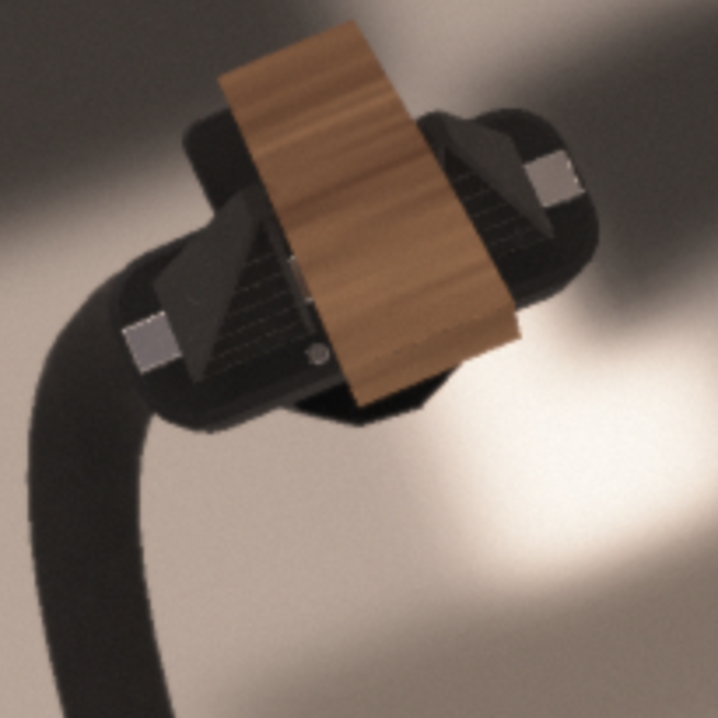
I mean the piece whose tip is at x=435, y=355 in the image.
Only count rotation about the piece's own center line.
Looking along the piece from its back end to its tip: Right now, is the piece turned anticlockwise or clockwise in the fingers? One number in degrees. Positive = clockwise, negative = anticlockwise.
2.3
